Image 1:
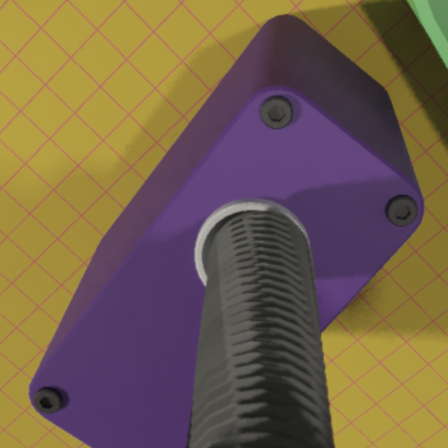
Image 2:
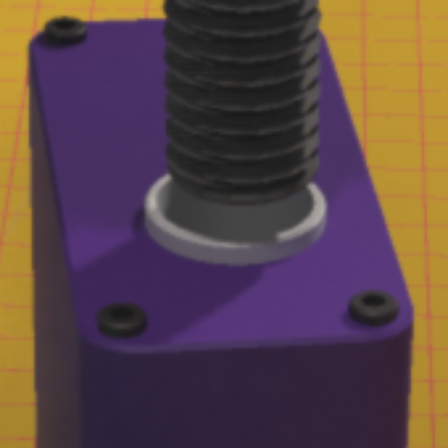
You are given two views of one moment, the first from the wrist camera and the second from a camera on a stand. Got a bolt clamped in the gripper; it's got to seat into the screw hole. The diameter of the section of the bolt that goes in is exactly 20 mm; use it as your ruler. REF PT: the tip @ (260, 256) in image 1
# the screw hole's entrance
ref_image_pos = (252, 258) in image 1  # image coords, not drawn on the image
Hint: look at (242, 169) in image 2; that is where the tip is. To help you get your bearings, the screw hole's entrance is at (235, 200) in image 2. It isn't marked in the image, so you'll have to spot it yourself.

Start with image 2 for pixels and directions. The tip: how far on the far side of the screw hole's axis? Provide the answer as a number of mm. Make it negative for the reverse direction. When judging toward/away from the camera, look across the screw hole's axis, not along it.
-3.5
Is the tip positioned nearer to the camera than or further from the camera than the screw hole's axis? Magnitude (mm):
3.5 mm nearer
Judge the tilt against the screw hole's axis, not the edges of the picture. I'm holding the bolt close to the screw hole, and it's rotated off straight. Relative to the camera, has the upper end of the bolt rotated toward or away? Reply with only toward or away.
toward
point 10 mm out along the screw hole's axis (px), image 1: (250, 278)
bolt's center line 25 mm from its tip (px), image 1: (260, 311)
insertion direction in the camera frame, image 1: [0.03, -0.46, 0.89]
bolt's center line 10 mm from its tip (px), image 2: (242, 99)
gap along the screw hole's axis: 6.4 mm
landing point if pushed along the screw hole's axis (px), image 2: (241, 214)
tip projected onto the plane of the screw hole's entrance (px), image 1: (262, 243)
